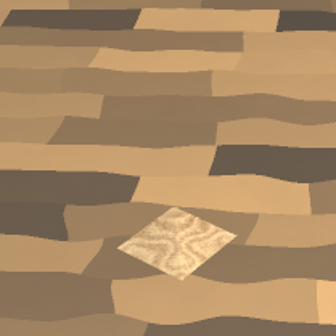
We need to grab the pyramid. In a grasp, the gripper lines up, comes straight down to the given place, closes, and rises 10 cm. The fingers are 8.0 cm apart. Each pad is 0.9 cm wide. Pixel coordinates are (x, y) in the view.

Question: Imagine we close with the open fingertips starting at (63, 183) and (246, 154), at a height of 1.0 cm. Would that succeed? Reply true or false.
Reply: false
